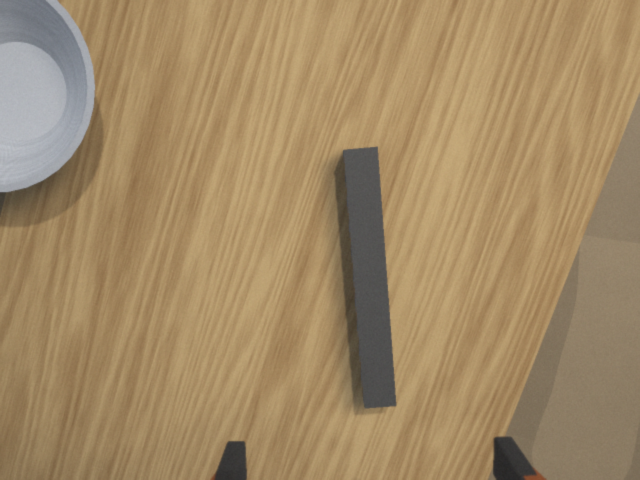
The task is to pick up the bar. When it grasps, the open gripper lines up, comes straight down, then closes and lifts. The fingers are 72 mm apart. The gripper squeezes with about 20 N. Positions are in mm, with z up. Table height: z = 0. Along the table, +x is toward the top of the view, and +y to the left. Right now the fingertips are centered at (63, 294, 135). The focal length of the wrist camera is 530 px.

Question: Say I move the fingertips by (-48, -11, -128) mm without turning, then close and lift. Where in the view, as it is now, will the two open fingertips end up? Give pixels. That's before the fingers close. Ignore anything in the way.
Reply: (304, 416) and (436, 414)

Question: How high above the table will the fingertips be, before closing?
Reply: 7 mm

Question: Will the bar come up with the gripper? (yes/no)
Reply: no

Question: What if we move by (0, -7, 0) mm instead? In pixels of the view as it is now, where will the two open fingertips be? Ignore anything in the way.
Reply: (270, 459) and (516, 455)

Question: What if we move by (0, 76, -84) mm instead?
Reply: (107, 358) and (266, 355)

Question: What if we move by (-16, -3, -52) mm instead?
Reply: (273, 427) and (456, 424)

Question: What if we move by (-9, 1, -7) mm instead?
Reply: (248, 472) and (482, 469)

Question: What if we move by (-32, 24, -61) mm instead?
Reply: (211, 452) and (385, 449)

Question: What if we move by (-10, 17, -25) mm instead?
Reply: (209, 447) and (419, 444)

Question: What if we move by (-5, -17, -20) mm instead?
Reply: (308, 441) and (526, 437)
